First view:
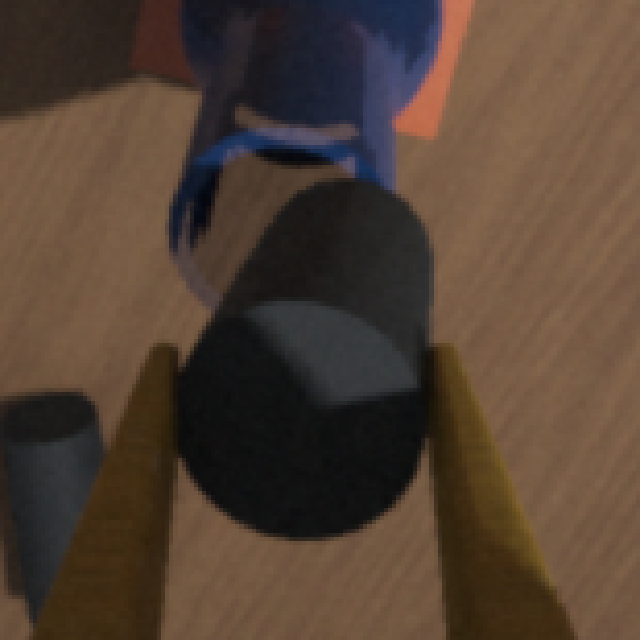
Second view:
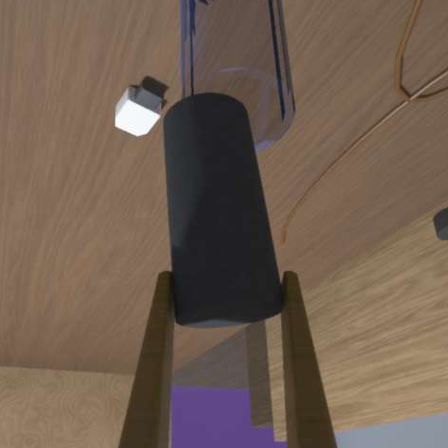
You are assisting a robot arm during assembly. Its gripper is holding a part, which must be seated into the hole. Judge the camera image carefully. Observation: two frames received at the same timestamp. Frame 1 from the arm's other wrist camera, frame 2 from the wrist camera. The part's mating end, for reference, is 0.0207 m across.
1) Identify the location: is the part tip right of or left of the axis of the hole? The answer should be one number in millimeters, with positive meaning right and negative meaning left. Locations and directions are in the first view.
+7.5
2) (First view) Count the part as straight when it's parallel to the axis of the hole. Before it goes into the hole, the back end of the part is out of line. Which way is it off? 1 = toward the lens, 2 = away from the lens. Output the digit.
1
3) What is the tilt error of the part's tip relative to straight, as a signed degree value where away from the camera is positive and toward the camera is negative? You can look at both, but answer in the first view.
+7°
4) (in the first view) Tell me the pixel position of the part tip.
[347, 260]
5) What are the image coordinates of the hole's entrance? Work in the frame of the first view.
[282, 234]
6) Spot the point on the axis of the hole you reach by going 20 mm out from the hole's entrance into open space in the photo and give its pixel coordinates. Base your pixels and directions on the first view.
[271, 318]
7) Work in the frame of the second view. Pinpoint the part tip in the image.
[205, 123]
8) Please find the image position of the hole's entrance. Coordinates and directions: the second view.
[238, 116]
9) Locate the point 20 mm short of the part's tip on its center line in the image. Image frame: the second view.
[216, 205]
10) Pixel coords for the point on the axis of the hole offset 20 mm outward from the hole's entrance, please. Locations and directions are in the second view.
[243, 189]
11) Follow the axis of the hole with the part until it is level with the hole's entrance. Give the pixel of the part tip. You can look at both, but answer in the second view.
[205, 112]
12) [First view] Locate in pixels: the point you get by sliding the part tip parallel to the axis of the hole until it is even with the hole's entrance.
[348, 248]
